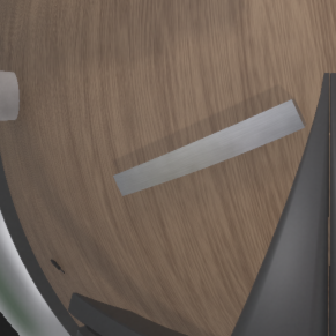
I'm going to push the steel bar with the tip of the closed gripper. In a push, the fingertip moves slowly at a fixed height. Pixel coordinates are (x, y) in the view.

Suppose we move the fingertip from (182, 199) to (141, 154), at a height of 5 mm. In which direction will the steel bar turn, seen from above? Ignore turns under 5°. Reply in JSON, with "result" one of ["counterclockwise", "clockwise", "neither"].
{"result": "clockwise"}
